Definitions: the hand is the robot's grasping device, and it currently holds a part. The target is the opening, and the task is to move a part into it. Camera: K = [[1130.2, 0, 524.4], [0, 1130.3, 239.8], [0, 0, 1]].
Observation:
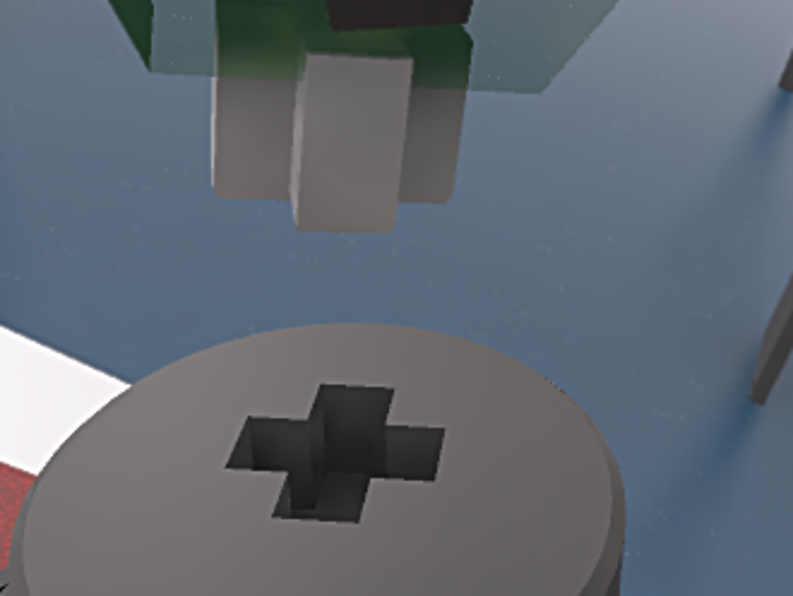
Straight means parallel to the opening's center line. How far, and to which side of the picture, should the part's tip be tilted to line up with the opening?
8° to the right
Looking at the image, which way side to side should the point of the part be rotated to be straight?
Right
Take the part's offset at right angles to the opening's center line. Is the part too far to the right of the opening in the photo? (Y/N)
Y
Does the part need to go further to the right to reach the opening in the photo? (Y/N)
N
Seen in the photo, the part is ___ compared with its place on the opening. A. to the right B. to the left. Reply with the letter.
A
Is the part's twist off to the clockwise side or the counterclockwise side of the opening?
counterclockwise
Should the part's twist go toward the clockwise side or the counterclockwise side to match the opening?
clockwise
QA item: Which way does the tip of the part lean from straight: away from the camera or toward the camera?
The tip leans 2° toward the camera.
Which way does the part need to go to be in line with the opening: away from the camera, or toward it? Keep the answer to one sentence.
It needs to go toward the camera.
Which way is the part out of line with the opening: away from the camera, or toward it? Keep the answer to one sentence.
It is out of line away from the camera.
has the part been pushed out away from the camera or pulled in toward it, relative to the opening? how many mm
pushed out away from the camera, 1.9 mm
